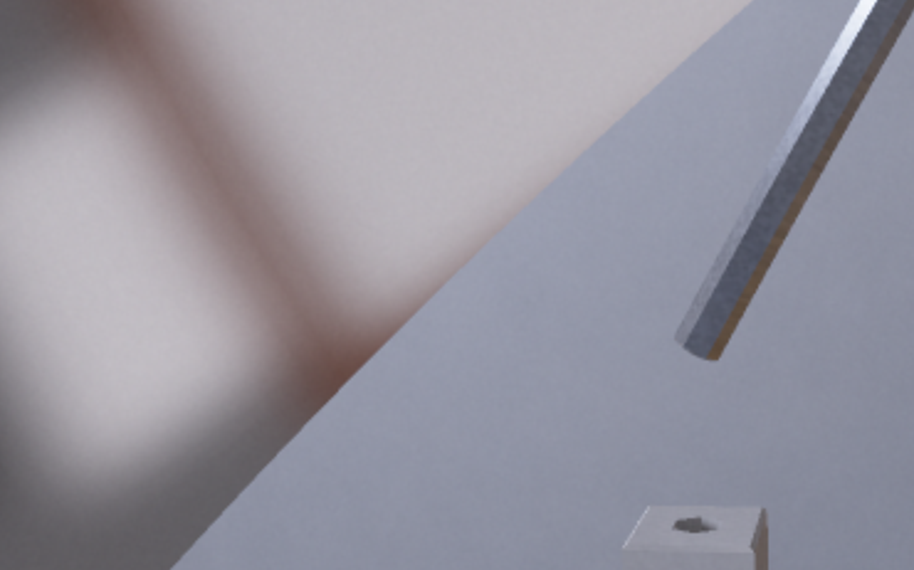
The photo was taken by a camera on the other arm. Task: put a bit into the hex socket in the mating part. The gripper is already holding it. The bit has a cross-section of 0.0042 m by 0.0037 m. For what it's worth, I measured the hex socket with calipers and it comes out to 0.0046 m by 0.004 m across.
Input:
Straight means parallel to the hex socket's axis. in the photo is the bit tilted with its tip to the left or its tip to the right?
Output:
left
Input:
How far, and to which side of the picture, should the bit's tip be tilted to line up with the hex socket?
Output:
29° to the right
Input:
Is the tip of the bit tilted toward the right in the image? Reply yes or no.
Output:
no
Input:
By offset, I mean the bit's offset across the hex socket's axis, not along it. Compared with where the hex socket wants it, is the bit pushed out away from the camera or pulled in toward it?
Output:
Pushed out
